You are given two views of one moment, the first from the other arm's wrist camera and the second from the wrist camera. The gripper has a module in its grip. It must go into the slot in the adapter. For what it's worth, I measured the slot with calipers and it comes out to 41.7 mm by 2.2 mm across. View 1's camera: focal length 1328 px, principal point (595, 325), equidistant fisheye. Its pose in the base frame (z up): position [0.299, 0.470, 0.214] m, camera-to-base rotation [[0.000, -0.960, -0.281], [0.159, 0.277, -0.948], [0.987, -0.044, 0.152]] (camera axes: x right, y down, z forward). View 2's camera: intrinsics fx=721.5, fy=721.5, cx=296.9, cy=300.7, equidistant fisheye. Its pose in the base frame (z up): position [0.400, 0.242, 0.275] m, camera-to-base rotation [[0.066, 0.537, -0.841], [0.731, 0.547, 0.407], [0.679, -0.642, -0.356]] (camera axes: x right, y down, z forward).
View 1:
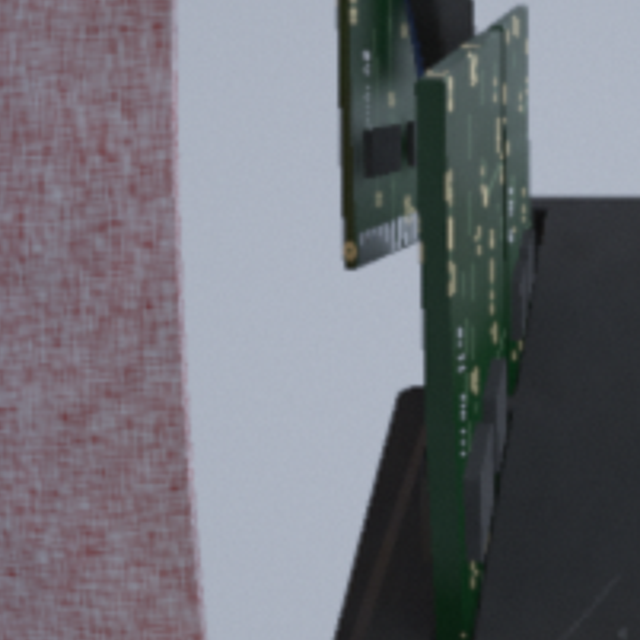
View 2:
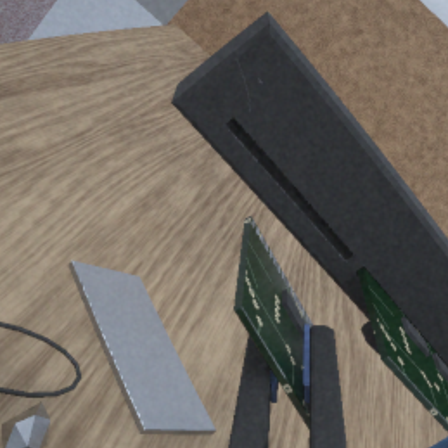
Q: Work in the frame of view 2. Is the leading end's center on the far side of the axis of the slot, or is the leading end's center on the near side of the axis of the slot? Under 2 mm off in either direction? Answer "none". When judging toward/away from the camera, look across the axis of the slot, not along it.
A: far side
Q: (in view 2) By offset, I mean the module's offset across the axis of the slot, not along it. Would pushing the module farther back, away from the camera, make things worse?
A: Yes
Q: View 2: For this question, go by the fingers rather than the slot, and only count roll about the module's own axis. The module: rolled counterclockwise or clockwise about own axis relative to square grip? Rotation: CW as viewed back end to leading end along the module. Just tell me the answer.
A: counterclockwise
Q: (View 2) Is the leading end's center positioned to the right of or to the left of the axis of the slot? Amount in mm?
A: 3 mm left
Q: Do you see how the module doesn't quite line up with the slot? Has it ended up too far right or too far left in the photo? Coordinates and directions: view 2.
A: It's ended up too far left.
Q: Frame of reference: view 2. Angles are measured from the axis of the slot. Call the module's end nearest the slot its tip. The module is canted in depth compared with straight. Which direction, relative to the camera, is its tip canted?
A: Away from the camera
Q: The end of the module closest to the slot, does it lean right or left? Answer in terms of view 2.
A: It leans right.
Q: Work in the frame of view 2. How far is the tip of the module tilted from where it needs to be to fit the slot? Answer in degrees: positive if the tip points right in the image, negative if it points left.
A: +2°
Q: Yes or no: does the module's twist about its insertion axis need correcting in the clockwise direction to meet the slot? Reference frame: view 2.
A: No
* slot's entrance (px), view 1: (533, 236)
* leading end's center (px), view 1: (411, 243)
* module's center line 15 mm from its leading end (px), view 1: (408, 124)
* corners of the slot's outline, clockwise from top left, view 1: (532, 207), (546, 207), (534, 273), (517, 273)
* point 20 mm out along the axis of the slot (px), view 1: (532, 93)
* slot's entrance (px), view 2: (292, 193)
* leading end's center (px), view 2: (291, 292)
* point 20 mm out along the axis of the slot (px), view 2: (299, 236)
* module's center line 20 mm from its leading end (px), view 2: (291, 340)
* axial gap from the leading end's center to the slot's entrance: 3 mm
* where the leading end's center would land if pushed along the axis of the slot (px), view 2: (290, 285)
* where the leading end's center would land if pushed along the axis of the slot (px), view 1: (412, 267)
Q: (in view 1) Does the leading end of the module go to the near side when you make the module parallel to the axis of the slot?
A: no
